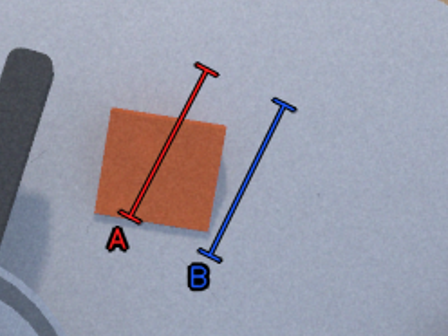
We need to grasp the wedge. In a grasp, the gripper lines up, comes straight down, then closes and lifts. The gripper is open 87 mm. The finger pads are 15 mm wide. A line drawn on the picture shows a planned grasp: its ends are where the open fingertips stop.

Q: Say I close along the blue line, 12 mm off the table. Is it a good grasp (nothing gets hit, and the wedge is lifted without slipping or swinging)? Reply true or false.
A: false
